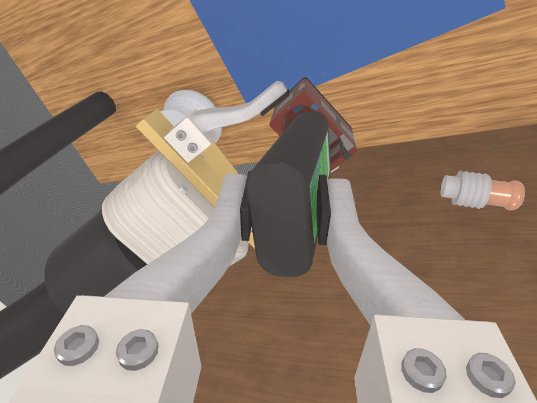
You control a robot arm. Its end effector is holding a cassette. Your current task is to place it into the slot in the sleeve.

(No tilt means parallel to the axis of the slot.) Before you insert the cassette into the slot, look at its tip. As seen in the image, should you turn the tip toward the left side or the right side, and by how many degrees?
The left side, 6 degrees
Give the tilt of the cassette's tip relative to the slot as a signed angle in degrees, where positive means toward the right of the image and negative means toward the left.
+6°
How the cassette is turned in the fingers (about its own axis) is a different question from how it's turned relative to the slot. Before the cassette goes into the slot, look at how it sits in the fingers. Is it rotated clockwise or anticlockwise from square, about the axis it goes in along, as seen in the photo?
It's rotated anticlockwise from square.
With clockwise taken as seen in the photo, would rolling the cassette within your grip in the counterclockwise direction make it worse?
Yes
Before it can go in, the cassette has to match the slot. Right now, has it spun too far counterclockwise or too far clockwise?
clockwise
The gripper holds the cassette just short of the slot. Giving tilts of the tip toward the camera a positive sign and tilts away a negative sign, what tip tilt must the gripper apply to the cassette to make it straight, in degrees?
+9°
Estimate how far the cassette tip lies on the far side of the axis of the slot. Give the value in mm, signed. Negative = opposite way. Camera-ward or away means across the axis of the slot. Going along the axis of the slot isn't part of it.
-2.9
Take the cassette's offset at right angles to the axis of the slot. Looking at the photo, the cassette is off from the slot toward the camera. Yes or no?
Yes
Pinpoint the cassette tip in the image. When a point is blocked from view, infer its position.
(312, 148)
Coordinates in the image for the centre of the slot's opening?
(313, 137)
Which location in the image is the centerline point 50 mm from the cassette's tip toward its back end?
(291, 197)
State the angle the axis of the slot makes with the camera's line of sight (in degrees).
22°
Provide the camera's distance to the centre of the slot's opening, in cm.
15.9 cm
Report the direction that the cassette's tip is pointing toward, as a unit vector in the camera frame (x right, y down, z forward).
[0.22, -0.40, 0.89]
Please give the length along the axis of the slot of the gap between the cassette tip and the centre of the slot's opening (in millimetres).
18.3 mm
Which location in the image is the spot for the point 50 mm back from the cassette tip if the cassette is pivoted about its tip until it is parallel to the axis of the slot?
(310, 222)
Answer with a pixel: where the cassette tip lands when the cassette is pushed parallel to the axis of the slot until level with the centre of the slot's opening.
(312, 131)
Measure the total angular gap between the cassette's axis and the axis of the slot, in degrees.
11°
